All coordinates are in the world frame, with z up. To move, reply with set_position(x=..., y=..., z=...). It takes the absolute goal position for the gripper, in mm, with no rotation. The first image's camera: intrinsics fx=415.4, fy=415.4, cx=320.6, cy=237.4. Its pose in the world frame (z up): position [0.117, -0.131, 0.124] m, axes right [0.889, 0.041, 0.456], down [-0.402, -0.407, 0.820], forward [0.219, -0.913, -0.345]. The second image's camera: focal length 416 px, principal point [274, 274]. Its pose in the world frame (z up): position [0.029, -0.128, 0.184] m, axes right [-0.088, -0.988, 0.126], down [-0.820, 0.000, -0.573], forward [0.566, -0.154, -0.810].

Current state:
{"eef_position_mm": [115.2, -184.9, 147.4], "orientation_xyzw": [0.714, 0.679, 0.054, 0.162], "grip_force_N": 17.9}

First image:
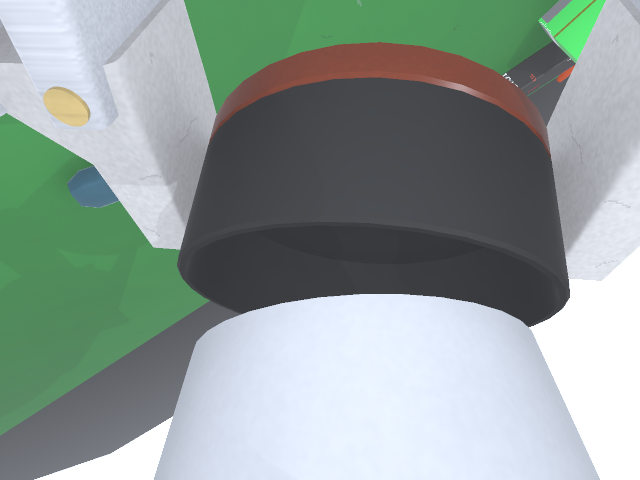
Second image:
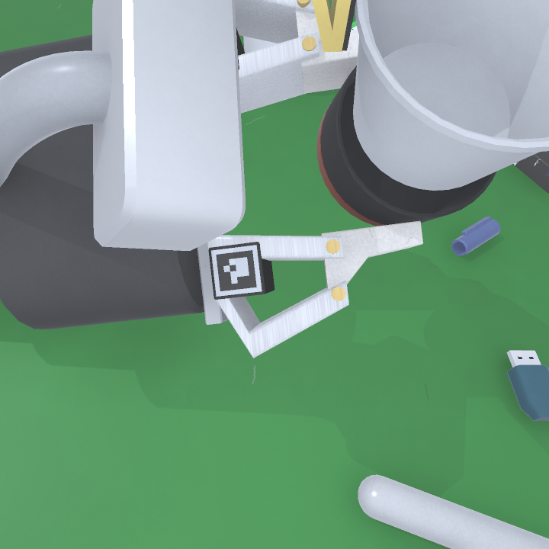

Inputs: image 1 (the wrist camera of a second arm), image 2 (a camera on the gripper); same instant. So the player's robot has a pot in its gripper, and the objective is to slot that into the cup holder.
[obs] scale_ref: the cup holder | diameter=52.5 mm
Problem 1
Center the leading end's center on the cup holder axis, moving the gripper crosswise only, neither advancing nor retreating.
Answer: set_position(x=115.2, y=-187.5, z=147.4)

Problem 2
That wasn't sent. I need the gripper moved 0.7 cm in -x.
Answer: set_position(x=108.2, y=-184.9, z=147.4)
